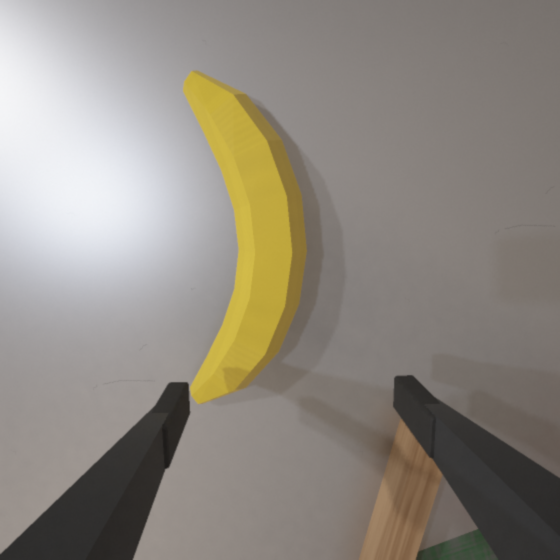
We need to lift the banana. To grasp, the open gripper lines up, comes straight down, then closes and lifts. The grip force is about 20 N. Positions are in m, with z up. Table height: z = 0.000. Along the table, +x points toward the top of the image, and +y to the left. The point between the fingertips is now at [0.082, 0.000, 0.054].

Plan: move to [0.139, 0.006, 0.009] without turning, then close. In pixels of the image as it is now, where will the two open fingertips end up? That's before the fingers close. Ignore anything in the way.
[191, 248] and [355, 246]

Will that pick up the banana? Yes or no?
Yes
